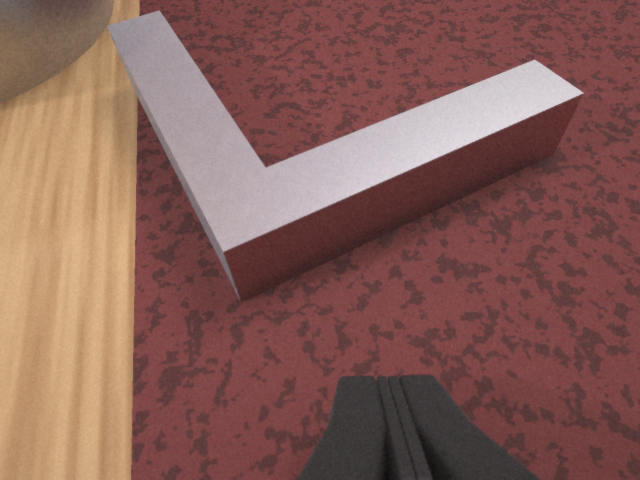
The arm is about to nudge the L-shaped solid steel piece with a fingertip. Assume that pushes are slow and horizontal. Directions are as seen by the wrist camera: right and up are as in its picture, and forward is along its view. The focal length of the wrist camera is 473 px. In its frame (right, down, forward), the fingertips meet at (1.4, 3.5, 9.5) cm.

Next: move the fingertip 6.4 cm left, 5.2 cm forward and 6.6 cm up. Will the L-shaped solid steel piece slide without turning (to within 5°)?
No

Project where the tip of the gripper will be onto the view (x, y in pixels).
(157, 138)
